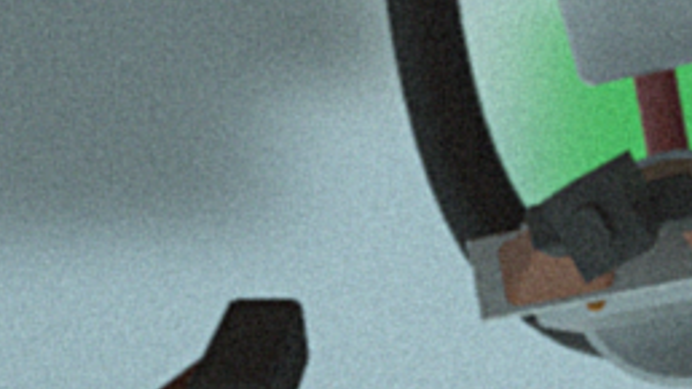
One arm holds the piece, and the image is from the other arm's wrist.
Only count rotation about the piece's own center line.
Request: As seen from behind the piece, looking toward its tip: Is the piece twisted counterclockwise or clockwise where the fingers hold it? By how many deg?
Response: 17° clockwise
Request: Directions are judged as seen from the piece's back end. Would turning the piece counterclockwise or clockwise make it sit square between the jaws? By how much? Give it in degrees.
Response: 17° counterclockwise
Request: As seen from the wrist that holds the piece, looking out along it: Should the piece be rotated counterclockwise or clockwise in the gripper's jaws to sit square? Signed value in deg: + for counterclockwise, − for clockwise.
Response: +17
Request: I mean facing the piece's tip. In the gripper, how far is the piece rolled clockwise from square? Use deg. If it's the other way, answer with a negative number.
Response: -17
